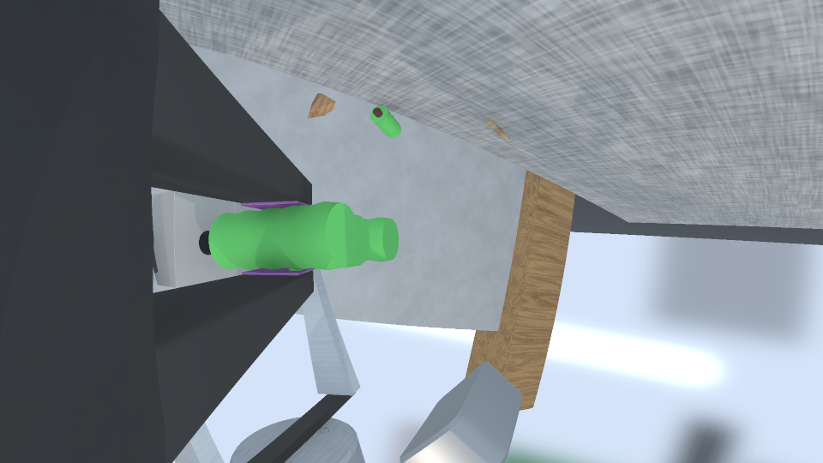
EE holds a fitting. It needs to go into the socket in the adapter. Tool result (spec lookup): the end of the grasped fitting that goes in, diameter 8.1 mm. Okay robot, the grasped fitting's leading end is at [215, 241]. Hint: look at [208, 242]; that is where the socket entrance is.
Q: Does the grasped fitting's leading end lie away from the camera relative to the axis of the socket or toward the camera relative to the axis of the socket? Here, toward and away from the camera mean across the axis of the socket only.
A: Away
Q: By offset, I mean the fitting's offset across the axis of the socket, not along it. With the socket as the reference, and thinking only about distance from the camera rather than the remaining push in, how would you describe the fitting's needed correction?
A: Closer to the camera
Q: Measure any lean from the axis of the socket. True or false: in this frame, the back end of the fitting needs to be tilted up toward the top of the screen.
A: False
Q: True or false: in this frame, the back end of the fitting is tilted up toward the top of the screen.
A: True
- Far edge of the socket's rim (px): [217, 242]
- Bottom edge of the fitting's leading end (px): [215, 250]
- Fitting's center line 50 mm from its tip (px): [334, 235]
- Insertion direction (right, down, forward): [-0.94, 0.02, 0.34]
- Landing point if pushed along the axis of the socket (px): [211, 241]
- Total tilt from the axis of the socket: 2°
